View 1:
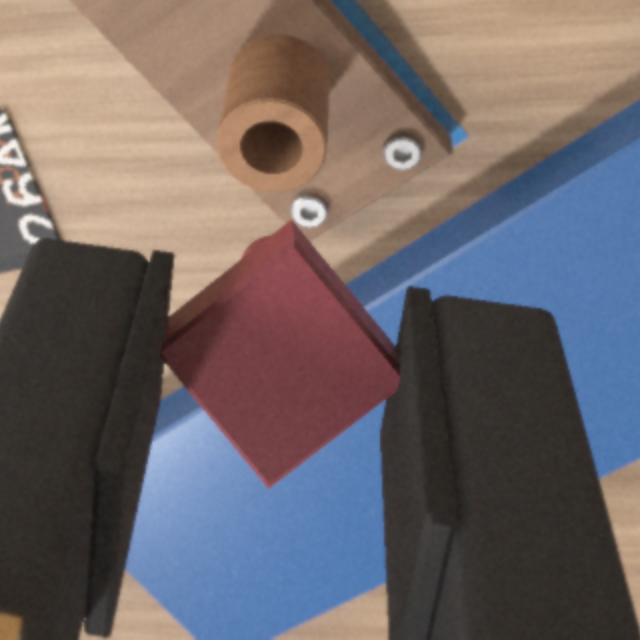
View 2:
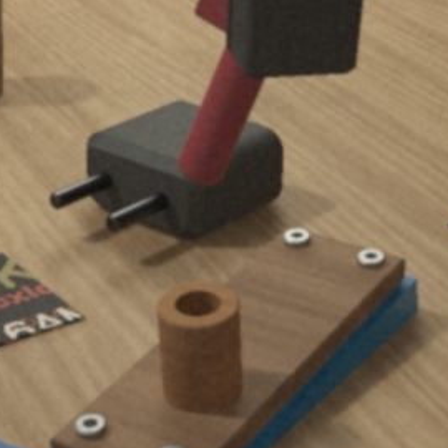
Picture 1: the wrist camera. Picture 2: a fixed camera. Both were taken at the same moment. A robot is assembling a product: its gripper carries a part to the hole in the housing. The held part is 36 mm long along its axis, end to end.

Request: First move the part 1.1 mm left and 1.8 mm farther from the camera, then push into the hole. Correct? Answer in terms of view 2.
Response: Not yet. Swing the part's rear end 24° left and 2° closer to the camera, pivoting on its tip. Then make that move, and guide it straight in.
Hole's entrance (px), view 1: (271, 147)
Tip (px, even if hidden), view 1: (274, 267)
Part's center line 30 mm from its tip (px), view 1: (280, 346)
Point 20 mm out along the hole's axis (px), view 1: (261, 234)
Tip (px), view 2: (197, 174)
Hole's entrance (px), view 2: (198, 303)
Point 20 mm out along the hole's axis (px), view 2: (192, 207)
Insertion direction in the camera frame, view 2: [0.07, 0.82, 0.57]
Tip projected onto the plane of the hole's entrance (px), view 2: (204, 308)
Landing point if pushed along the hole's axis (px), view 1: (286, 144)
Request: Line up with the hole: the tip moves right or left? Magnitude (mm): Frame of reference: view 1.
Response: Left, 1.9 mm
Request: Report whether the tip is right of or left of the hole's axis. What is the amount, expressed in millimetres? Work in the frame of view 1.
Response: Right, 1.9 mm
